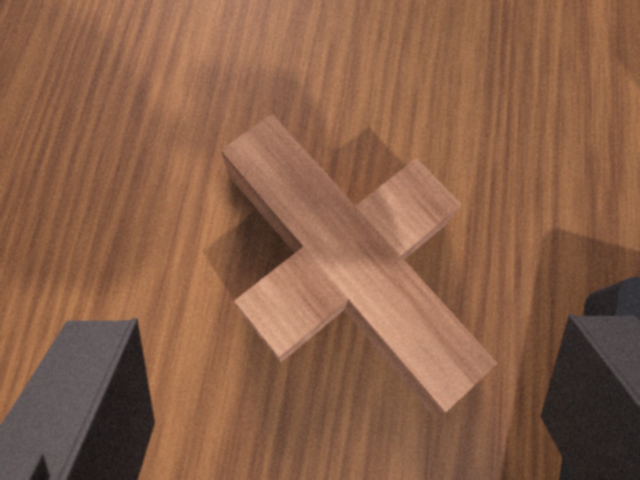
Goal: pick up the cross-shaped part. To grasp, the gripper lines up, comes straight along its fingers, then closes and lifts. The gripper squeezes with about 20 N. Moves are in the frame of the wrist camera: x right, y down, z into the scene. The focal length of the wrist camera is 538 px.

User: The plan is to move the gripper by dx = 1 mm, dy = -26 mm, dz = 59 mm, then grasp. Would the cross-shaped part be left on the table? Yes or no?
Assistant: Yes

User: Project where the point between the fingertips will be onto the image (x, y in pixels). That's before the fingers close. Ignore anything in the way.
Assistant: [345, 229]
